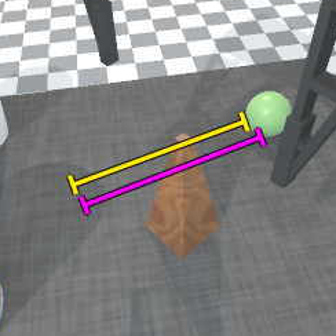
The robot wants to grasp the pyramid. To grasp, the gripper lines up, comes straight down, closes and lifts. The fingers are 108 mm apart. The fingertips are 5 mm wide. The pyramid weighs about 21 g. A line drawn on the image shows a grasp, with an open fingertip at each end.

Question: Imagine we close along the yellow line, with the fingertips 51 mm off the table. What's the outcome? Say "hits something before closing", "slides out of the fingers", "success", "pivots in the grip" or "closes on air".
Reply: closes on air
